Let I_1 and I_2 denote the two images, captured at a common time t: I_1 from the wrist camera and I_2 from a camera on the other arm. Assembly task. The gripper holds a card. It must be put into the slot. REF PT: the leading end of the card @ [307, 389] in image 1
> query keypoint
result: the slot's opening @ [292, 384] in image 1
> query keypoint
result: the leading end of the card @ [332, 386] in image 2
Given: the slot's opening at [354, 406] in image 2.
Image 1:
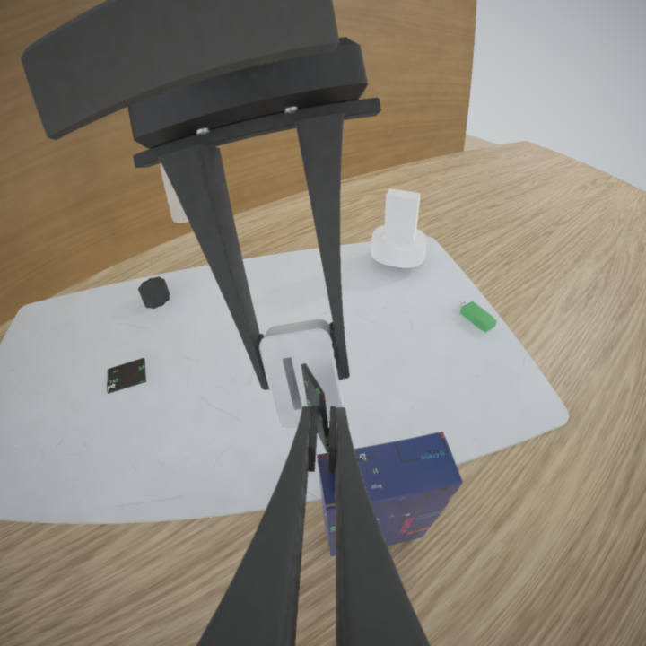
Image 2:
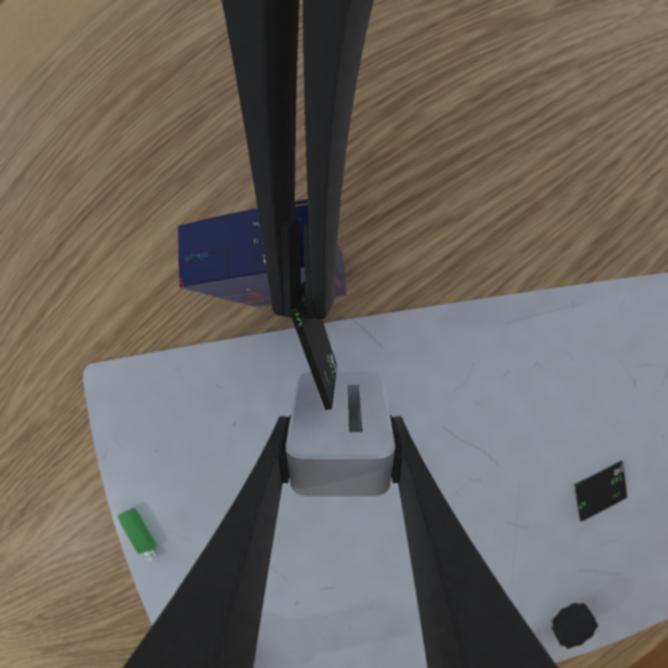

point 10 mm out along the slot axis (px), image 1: [290, 394]
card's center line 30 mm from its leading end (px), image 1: [324, 421]
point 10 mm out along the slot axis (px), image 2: [355, 380]
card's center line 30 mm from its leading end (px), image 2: [302, 299]
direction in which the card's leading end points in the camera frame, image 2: [0.27, 0.87, 0.42]
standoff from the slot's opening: 7.7 mm
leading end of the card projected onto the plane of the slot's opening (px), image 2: [332, 406]
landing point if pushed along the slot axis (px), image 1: [308, 382]
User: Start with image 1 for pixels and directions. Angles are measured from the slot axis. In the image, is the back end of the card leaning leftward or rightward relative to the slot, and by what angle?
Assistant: Rightward, 15°
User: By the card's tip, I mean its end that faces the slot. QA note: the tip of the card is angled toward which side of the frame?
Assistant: Left
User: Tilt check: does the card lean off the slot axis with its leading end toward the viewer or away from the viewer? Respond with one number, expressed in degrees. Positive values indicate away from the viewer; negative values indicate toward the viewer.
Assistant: 6
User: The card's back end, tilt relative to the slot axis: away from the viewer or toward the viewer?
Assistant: toward
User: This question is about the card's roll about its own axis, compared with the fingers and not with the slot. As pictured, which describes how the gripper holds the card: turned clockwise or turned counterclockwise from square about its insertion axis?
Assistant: It's held turned counterclockwise from square.
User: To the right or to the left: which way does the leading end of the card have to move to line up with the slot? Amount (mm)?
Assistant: left, 6.6 mm
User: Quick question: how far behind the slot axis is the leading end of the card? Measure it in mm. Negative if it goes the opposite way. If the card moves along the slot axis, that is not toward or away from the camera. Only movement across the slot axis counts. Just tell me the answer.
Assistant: -2.7
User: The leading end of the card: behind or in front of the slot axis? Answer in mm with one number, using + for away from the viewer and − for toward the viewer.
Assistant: -2.7
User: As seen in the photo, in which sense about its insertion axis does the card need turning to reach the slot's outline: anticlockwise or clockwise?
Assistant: anticlockwise
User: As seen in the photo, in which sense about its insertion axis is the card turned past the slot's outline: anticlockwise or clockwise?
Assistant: clockwise
